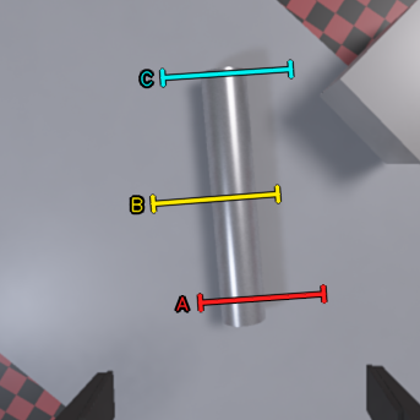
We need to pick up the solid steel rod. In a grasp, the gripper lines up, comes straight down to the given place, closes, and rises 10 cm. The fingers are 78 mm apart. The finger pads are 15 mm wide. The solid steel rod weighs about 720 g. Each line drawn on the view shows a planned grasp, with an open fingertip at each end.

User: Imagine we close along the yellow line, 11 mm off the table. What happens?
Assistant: It's held firmly, and lifts cleanly.
